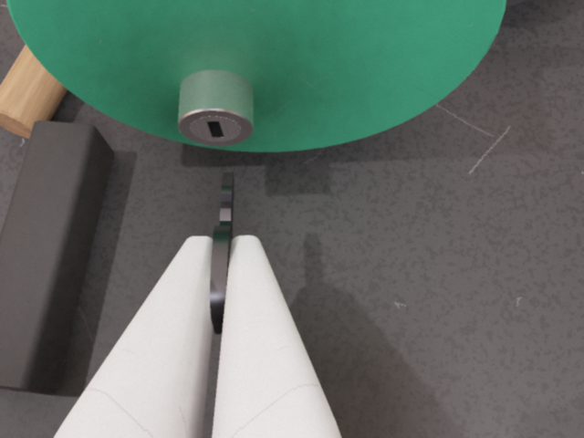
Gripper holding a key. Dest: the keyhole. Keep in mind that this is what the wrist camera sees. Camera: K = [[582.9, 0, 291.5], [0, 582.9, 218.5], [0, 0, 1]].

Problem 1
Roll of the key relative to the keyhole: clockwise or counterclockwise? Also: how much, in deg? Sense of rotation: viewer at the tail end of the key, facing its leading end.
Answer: clockwise, 5 deg
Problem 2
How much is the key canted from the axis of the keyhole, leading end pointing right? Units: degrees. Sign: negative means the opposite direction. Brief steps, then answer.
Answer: Leading end at (228, 174)
30 mm back along its center line: (223, 276)
If it were straight, that would be at (225, 280)
The difference has a component of 2.5 px left
At about 3.94 px/mm, that's 2.5 / 3.94 = 0.6 mm
Its tail end leans asin(0.6 / 30) = 1° that way, so its leading end points right
Final answer: 1
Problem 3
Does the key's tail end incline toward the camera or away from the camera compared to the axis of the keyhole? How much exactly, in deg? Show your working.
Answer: If it were straight, the key would be seen about 65° from end-on
It's seen about 60° from end-on
Its tail end leans 65 - 60 = 5° toward the camera, so its leading end points away from the camera
Final answer: toward, 5 deg
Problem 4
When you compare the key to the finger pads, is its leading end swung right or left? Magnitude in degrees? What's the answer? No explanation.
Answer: right, 1 deg
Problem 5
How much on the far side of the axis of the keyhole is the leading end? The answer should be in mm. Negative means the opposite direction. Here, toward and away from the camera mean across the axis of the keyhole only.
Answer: -1.7
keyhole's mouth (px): (215, 129)
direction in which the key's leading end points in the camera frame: [-0.01, -0.90, 0.44]
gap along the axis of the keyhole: 14.9 mm
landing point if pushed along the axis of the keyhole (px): (229, 127)
